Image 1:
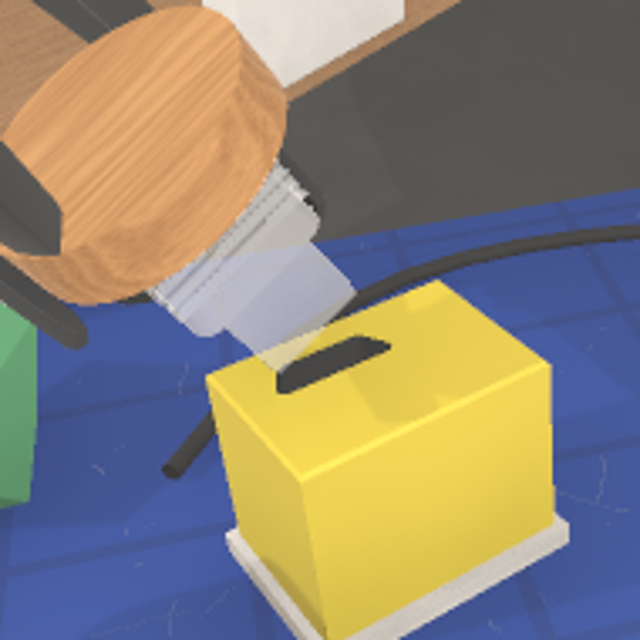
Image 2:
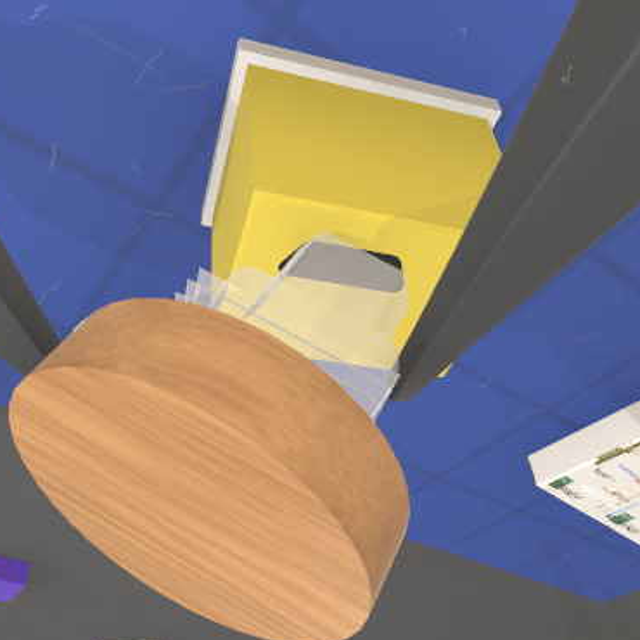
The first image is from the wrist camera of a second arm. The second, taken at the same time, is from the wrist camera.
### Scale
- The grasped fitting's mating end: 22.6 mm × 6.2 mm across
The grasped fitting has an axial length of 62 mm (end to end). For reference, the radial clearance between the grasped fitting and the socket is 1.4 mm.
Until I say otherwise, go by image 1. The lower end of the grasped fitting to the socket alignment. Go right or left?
Right

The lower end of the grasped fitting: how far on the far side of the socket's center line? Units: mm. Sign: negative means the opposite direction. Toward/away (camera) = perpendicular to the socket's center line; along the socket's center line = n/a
4.9

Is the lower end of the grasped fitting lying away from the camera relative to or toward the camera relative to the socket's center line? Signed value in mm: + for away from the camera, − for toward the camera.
4.9

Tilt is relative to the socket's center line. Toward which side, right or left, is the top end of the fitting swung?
left

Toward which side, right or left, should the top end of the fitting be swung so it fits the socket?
right

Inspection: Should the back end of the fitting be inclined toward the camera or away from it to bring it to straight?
The back end should be inclined 14.9° away from the camera.

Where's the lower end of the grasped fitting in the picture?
(311, 326)

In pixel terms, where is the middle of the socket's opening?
(328, 361)

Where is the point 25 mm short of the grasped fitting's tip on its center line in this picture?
(238, 255)

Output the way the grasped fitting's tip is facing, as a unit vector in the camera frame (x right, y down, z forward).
[0.42, 0.53, 0.74]

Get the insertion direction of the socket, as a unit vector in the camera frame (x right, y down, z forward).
[0.04, 0.83, 0.55]

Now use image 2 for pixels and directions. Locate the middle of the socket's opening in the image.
(346, 266)

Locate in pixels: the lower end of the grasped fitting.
(359, 264)

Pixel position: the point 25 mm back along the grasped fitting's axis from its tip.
(301, 347)

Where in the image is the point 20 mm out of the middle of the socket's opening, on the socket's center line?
(359, 344)

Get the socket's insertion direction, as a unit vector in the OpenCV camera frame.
[-0.03, -0.82, 0.58]

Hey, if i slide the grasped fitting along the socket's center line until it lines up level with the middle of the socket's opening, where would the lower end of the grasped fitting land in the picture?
(356, 244)

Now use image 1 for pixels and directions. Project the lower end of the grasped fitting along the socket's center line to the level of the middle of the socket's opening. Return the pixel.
(314, 349)

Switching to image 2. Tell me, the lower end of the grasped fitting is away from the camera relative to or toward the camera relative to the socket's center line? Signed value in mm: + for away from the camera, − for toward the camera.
-4.9

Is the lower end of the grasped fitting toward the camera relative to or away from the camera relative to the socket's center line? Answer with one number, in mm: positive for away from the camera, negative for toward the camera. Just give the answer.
-4.9
